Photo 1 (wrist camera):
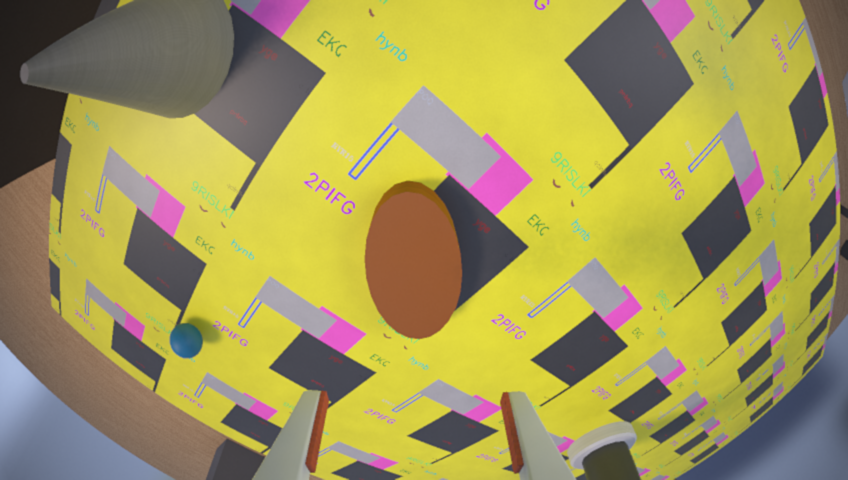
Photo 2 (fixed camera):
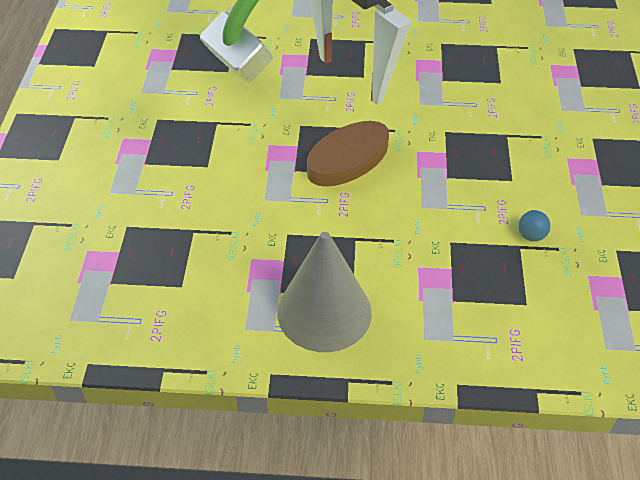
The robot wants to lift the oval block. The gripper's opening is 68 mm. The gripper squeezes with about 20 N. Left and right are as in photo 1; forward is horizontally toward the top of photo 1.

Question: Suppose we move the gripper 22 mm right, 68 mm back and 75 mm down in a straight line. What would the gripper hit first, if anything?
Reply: Nothing
